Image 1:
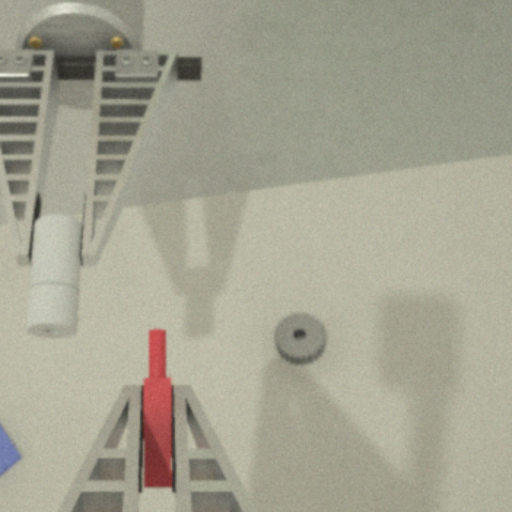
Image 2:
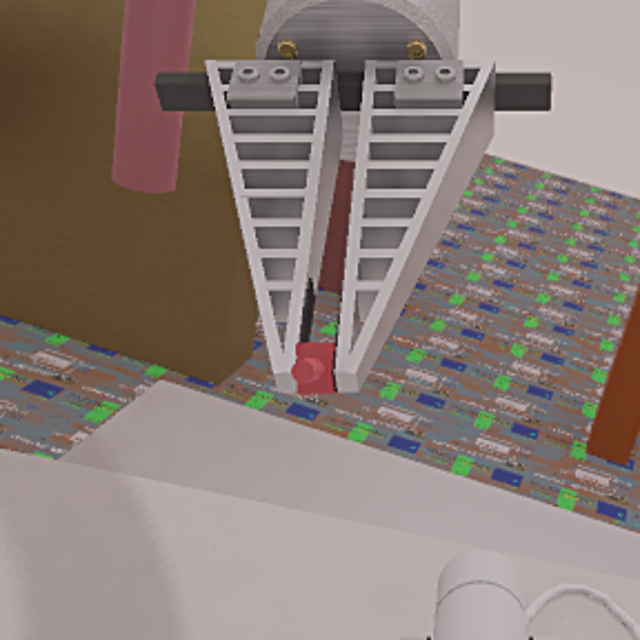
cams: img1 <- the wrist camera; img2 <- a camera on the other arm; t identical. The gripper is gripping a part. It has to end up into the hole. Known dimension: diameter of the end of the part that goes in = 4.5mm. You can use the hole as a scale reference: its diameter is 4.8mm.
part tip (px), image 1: [157, 329]
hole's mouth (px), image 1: [51, 331]
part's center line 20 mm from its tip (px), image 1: [157, 409]
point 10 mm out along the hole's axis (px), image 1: [49, 362]
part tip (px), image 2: [302, 371]
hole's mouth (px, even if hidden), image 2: [479, 587]
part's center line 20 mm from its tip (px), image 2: [319, 367]
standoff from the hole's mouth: 11.8 mm
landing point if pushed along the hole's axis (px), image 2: [291, 389]
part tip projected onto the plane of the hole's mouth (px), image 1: [157, 287]
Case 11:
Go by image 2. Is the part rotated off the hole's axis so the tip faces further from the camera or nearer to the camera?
nearer
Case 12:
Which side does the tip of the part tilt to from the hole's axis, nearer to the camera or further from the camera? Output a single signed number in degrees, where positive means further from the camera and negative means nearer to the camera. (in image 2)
-13
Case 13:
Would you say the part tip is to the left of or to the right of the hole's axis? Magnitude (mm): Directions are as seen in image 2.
42.2 mm left
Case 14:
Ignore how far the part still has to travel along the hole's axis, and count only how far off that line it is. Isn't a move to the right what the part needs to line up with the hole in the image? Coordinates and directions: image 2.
Yes
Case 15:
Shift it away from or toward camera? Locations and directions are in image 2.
Away
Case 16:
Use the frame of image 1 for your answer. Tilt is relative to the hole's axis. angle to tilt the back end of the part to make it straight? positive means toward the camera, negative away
+13°
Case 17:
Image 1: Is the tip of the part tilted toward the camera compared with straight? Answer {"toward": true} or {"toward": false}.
{"toward": true}
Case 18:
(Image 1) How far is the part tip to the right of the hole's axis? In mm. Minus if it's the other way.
30.0
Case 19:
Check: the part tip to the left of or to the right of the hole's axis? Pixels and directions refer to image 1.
right
